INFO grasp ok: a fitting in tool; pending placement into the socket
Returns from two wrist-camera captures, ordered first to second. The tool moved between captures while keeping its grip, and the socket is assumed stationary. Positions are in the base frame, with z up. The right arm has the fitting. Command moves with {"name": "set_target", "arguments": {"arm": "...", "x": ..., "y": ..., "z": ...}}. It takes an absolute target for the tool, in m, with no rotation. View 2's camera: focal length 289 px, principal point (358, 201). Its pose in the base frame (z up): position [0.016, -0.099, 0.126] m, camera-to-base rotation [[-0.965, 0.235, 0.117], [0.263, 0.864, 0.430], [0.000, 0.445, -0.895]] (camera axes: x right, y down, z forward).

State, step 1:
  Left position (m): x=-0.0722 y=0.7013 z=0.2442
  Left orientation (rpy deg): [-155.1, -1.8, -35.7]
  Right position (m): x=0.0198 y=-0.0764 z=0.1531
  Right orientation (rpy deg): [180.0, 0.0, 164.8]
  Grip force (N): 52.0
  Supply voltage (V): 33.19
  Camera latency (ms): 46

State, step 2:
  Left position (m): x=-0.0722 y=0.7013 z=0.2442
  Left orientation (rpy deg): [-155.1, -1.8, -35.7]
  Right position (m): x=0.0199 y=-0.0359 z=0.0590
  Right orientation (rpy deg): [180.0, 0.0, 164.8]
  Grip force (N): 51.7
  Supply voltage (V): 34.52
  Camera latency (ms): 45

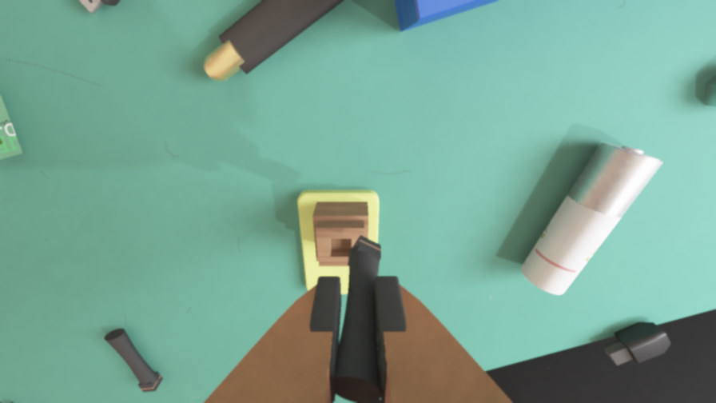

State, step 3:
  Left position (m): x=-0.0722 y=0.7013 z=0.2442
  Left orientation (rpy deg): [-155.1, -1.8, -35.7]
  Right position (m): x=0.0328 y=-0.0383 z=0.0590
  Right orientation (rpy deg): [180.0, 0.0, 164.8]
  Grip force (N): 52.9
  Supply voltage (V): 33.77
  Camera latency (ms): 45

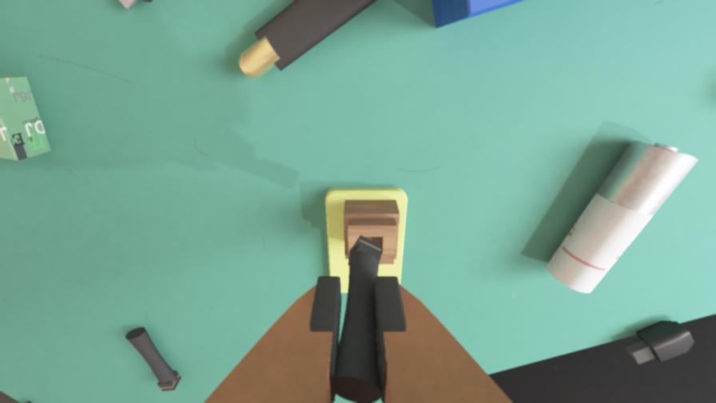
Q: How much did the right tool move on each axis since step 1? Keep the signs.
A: x=0.0130 y=0.0381 z=-0.0941

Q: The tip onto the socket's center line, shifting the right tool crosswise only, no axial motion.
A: {"name": "set_target", "arguments": {"arm": "right", "x": 0.0317, "y": -0.0302, "z": 0.0590}}
